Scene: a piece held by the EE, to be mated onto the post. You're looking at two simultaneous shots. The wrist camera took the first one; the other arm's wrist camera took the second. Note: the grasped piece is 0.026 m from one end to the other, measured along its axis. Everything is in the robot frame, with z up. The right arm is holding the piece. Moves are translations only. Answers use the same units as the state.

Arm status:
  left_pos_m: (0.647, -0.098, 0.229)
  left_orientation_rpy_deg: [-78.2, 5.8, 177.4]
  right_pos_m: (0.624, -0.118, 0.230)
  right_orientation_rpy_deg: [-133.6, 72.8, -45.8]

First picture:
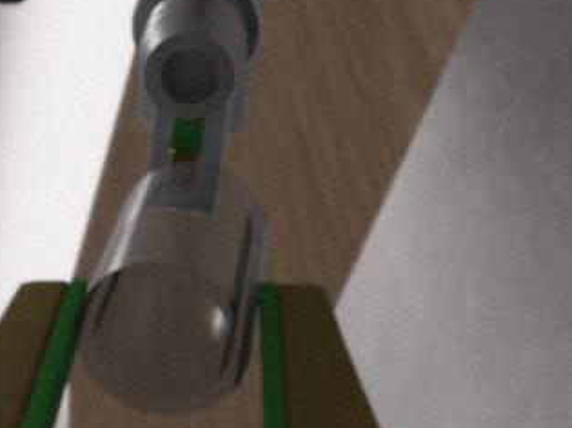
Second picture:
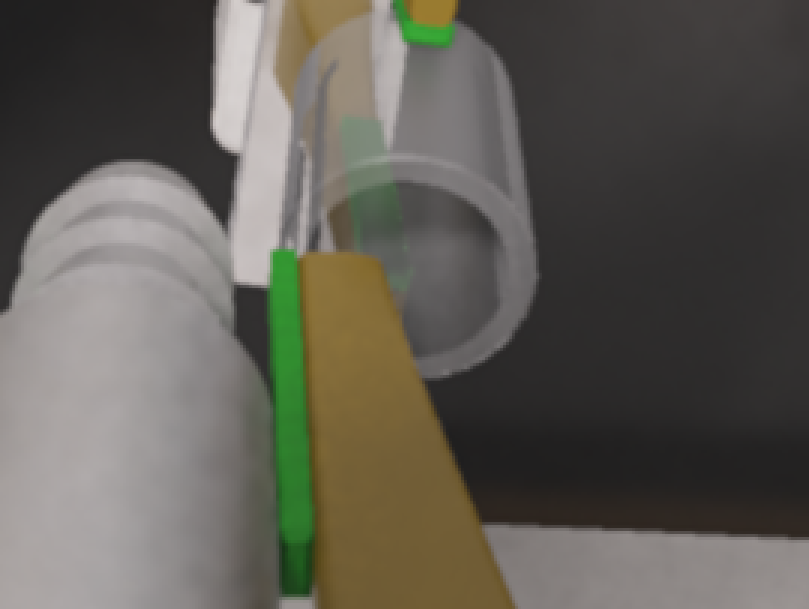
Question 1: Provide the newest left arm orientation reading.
[-78.2, 5.8, 177.4]

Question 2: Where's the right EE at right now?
(0.624, -0.118, 0.230)
